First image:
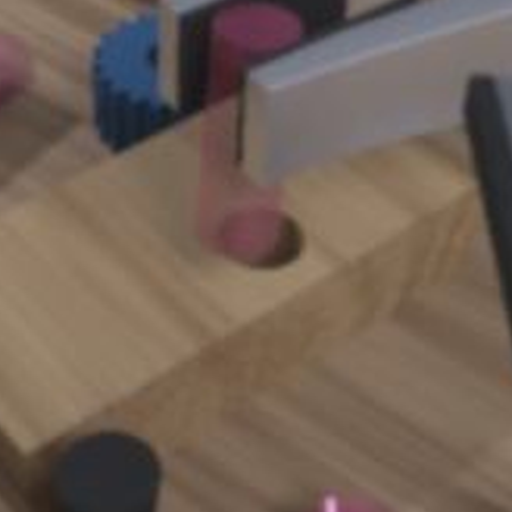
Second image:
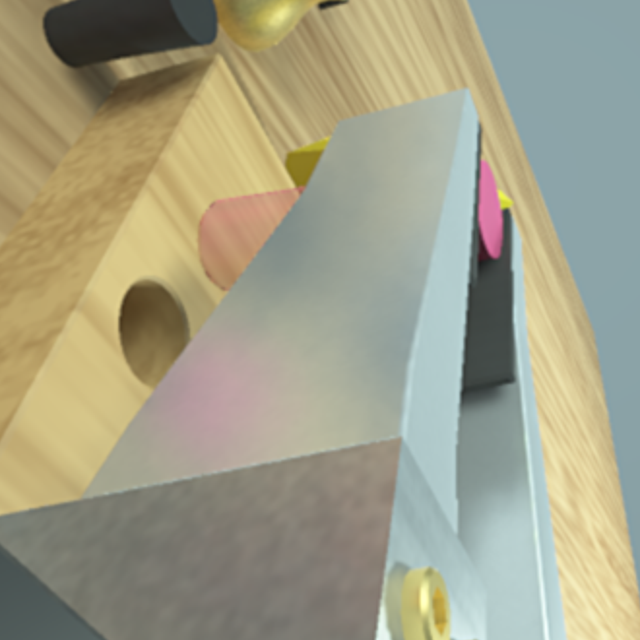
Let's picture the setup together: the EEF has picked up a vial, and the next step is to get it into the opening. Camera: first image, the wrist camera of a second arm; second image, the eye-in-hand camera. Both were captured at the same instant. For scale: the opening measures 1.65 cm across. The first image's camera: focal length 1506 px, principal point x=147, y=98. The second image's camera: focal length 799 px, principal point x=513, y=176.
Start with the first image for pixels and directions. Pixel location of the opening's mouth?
x=261, y=236

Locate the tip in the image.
x=235, y=236

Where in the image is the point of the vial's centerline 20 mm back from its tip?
x=245, y=144

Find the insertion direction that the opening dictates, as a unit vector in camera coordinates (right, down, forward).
[0.01, 0.78, 0.63]

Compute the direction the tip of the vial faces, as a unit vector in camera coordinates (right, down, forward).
[-0.05, 0.83, 0.56]

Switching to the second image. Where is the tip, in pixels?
x=222, y=245

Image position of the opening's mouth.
x=156, y=331

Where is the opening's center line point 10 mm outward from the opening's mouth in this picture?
x=217, y=318

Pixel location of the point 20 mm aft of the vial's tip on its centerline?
x=340, y=229

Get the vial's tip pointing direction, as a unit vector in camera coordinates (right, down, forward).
[-0.97, 0.14, 0.20]

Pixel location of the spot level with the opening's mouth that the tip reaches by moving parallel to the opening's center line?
x=162, y=260

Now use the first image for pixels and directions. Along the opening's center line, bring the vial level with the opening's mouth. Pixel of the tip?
x=234, y=277

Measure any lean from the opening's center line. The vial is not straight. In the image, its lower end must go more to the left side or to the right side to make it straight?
right

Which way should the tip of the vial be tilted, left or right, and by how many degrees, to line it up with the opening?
Right, 2.8 degrees

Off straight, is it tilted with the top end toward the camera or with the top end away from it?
Top away

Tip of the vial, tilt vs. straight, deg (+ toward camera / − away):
5.4°

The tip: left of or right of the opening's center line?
left

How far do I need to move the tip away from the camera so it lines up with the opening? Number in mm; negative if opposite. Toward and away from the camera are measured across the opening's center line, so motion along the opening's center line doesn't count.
10.9

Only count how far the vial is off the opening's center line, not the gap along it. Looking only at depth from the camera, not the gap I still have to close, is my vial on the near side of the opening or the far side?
It's on the near side.

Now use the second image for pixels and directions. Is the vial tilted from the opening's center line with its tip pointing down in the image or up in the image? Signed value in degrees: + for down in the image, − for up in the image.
-5.2

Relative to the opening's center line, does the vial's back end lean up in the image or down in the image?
down

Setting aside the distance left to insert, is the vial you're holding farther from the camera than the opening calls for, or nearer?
Farther
